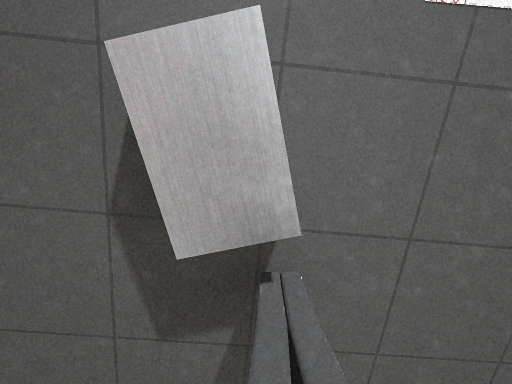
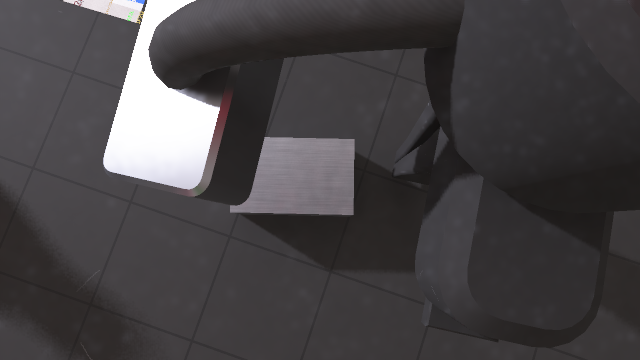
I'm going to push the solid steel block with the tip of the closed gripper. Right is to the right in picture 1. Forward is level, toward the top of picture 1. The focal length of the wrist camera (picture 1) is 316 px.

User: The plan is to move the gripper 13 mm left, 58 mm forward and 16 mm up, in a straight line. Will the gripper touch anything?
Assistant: Yes
